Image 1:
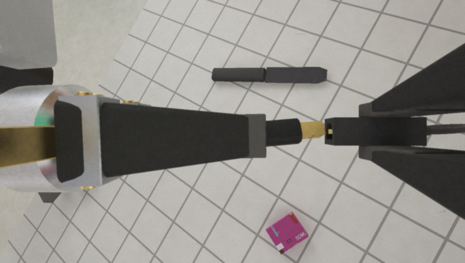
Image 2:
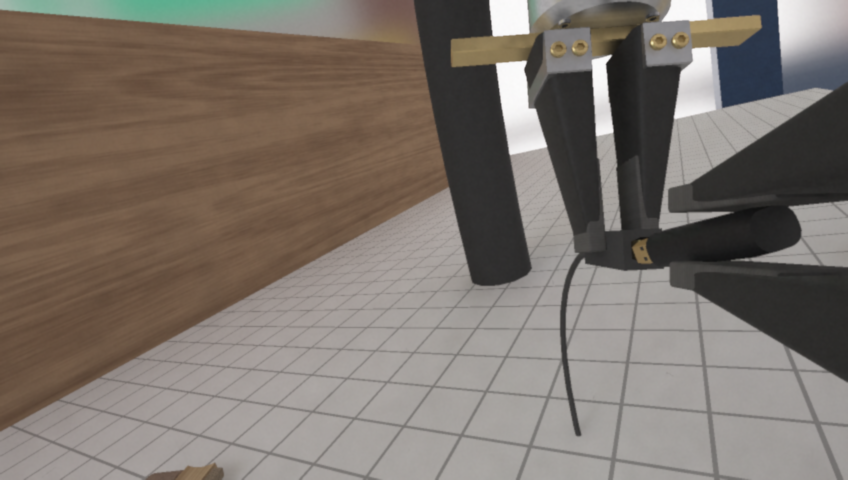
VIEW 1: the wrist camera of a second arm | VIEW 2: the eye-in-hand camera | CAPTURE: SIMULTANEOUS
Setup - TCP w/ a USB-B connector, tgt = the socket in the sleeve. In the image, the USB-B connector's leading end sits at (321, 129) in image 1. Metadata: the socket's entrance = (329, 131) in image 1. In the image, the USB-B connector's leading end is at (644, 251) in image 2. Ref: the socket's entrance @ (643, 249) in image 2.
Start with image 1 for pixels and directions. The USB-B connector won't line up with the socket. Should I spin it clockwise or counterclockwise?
Spin it 15° clockwise.
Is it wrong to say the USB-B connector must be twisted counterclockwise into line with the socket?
Yes
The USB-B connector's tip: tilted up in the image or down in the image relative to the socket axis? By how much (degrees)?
up, 5 degrees
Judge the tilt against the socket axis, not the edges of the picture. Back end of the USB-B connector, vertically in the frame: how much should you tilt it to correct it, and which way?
5°, up
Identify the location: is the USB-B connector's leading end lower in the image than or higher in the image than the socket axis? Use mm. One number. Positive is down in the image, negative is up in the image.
-1.3
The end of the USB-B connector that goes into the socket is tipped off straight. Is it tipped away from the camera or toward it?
away
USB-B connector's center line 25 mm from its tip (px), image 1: (273, 133)
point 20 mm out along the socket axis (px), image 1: (289, 131)
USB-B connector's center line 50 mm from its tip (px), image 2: (766, 229)
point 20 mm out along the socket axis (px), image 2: (674, 251)
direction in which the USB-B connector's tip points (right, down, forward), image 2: [-0.03, 0.13, 0.99]
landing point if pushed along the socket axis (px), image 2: (639, 251)
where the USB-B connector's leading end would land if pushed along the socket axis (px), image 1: (328, 129)
